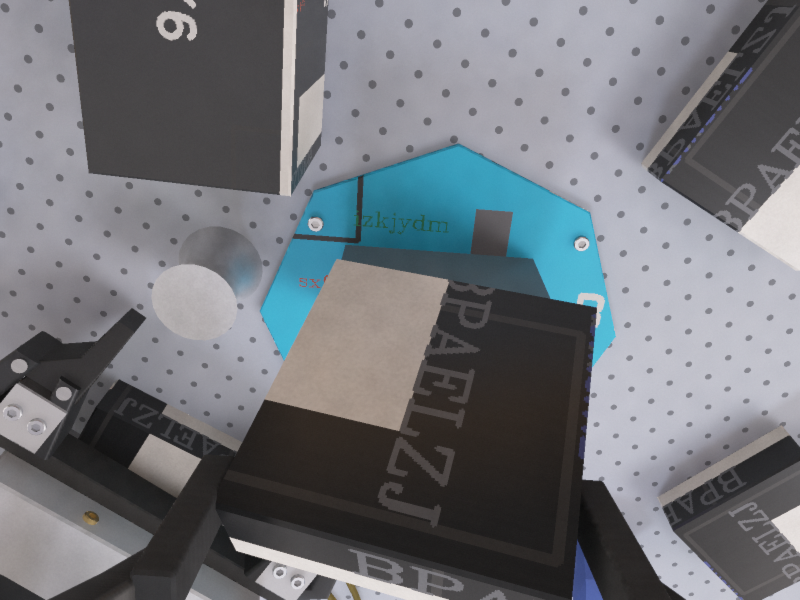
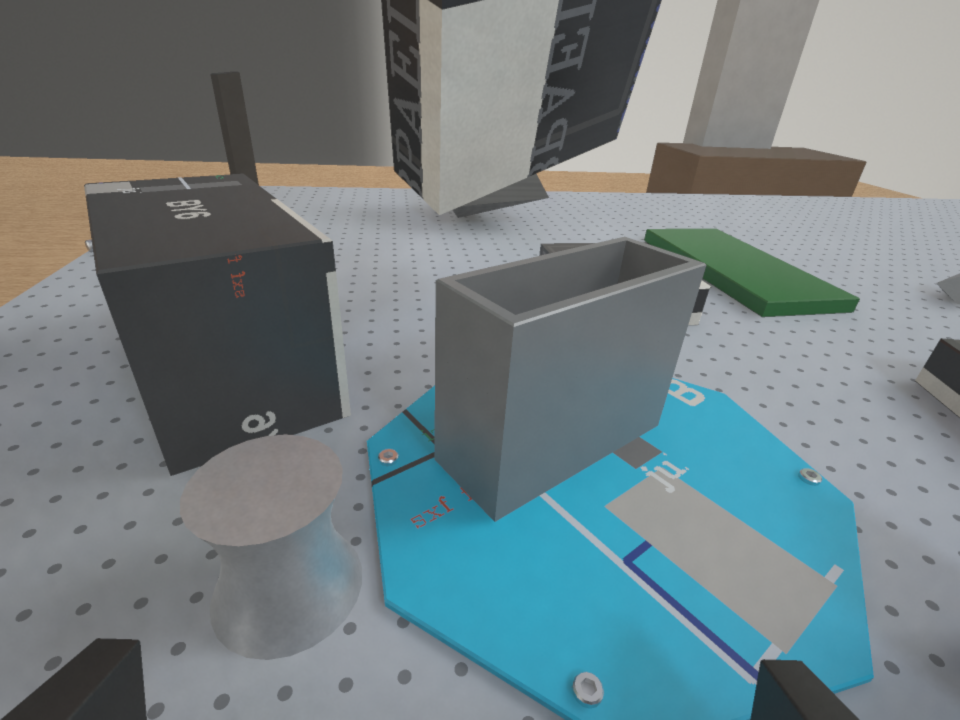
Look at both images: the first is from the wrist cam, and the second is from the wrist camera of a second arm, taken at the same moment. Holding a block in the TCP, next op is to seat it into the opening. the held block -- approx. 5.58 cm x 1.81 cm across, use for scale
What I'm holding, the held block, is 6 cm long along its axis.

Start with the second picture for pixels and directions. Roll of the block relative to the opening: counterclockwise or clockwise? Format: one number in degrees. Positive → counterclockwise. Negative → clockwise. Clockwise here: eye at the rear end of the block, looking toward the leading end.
+2
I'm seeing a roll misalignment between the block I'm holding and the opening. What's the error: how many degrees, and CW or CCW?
2° CCW
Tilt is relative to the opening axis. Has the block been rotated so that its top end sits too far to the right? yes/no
yes
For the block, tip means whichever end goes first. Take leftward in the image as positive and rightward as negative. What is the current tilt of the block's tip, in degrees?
5°
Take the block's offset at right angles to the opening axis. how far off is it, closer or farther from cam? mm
farther, 19.7 mm
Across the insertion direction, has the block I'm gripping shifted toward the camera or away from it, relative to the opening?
It has shifted away from the camera.
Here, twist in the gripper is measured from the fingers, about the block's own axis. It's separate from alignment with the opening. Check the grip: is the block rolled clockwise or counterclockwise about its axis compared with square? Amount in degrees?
counterclockwise, 4°
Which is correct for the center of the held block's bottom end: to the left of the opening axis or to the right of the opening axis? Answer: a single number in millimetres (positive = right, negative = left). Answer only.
-19.5
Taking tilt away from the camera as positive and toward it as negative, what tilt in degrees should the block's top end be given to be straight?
+24°
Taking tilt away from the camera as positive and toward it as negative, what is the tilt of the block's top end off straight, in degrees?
-24°
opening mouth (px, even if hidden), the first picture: (441,365)
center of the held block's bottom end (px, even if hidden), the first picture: (459,309)
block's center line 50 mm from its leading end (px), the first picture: (398,518)
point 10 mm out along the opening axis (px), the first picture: (443,386)
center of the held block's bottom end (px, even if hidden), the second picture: (511,156)
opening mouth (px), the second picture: (581,270)
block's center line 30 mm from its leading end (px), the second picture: (531,17)
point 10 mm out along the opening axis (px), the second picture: (588,226)
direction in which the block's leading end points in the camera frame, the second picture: [-0.08, 0.57, 0.82]
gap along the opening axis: 20.0 mm
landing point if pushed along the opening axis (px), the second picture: (505,237)
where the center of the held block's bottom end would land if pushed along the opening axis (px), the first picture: (454,272)
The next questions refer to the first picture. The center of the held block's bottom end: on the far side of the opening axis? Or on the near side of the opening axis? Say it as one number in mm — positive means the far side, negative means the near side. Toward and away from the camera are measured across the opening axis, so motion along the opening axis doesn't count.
-27.0
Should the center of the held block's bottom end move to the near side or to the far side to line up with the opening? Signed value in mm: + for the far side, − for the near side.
+27.0
